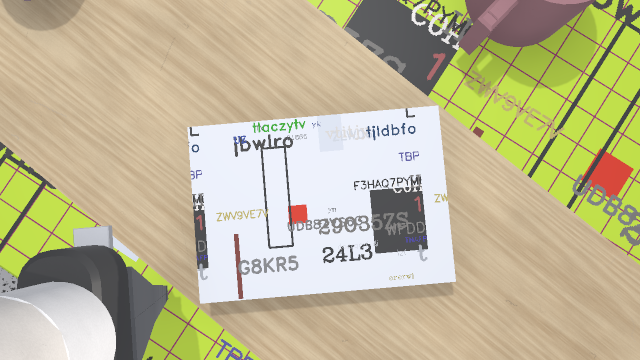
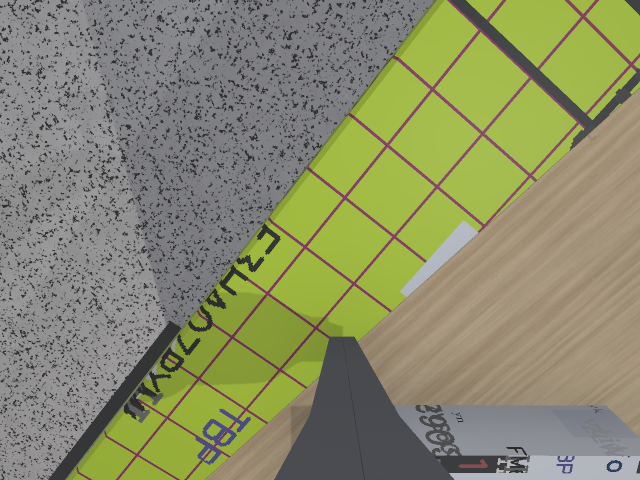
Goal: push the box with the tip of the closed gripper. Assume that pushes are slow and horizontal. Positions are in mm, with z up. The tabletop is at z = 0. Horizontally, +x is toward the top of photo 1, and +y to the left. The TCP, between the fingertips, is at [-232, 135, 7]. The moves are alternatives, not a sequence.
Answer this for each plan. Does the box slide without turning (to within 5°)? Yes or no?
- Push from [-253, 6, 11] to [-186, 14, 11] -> Yes
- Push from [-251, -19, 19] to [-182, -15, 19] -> No
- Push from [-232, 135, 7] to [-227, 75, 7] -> No
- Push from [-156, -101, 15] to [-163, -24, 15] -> Yes
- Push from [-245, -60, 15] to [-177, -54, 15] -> No
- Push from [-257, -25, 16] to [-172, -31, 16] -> No
